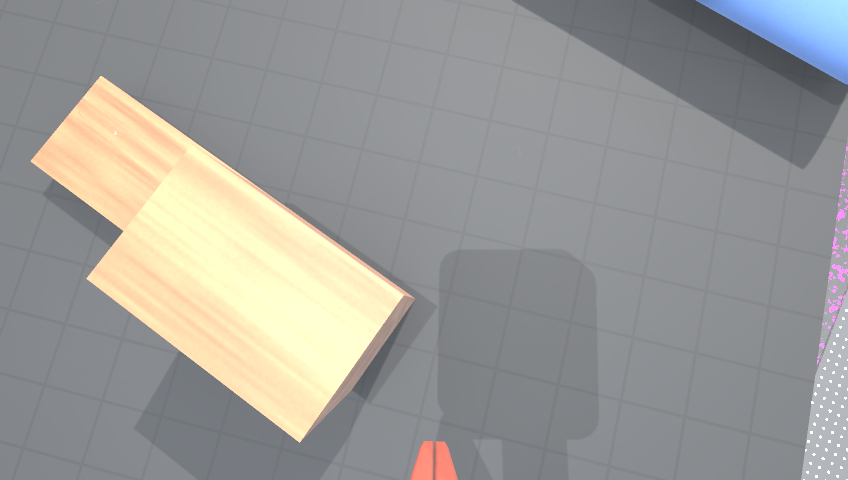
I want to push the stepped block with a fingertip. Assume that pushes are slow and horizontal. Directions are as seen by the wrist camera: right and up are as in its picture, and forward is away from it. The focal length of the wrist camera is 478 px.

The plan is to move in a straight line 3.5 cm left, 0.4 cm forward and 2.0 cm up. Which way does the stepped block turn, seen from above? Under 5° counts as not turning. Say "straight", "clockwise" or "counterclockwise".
clockwise
